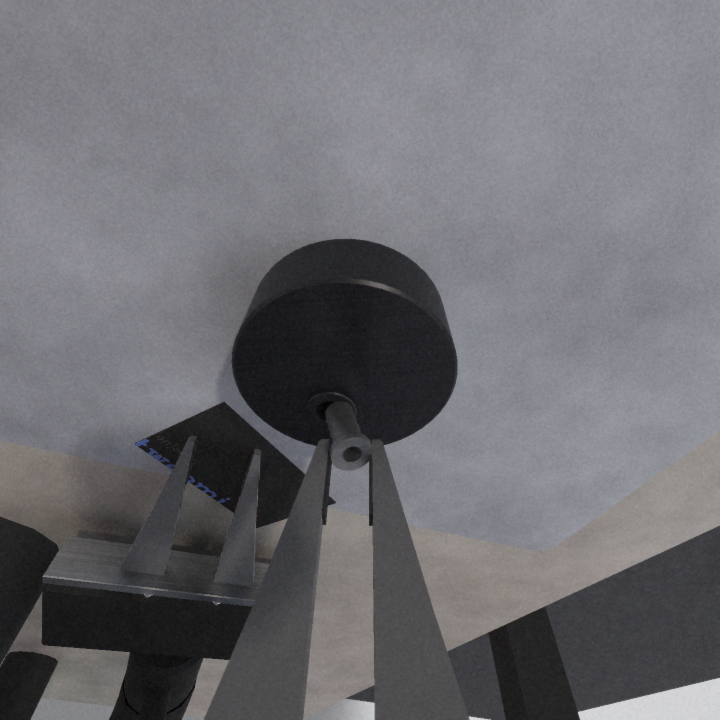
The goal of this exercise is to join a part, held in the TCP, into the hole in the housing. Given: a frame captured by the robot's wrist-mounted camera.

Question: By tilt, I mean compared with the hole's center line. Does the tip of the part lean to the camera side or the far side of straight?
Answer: It leans to the far side, by 12°.

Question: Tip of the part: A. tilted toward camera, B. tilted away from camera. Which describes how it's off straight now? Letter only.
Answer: B

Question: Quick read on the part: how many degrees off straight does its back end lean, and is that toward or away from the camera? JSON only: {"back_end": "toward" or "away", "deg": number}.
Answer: {"back_end": "toward", "deg": 12}

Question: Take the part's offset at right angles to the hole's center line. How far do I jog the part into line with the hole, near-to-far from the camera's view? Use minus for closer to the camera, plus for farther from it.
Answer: +1.3 mm

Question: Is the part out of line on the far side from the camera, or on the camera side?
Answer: On the camera side, 1.3 mm.

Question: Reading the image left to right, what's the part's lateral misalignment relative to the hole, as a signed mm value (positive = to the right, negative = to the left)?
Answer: +2.6 mm

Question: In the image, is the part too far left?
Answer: No

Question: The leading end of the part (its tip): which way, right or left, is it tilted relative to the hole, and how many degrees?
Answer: Left, 13°

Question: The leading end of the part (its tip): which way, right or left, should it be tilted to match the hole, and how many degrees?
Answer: Right, 13°
